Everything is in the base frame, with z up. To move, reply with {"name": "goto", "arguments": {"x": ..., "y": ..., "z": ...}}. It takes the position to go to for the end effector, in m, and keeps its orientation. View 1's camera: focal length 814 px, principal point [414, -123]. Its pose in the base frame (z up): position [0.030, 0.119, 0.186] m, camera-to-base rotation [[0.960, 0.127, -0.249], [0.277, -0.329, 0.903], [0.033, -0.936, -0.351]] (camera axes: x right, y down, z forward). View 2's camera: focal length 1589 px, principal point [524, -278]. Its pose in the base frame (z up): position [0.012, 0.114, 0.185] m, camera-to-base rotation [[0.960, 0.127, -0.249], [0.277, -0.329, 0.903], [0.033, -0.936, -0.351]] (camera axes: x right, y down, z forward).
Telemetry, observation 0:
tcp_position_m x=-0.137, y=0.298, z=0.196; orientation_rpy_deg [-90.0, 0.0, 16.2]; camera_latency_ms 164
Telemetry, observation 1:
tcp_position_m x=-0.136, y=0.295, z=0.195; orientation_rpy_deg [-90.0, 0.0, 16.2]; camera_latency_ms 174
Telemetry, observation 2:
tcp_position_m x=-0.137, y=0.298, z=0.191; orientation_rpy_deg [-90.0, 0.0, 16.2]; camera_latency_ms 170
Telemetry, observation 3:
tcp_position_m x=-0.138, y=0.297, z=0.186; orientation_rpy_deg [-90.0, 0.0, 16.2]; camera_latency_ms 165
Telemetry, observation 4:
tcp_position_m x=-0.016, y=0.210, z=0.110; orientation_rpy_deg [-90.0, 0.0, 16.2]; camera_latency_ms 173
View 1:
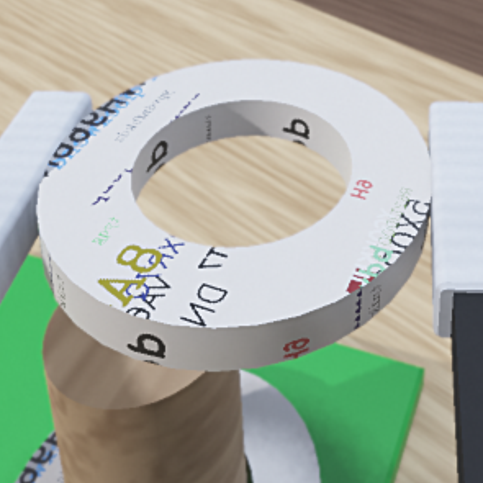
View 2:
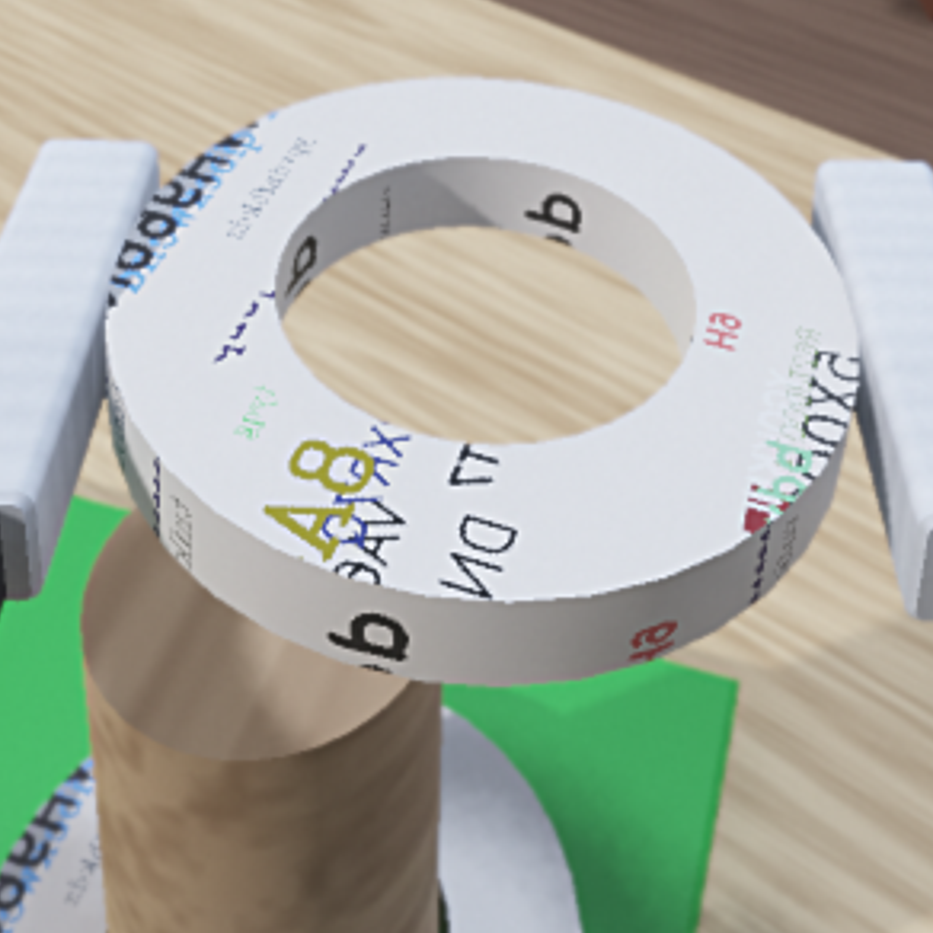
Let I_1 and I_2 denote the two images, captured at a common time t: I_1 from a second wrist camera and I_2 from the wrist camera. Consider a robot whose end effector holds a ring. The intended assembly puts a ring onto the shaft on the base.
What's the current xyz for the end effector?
x=-0.016, y=0.210, z=0.110
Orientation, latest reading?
[-90.0, 0.0, 16.2]
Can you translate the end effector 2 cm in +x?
{"name": "goto", "arguments": {"x": 0.004, "y": 0.210, "z": 0.110}}
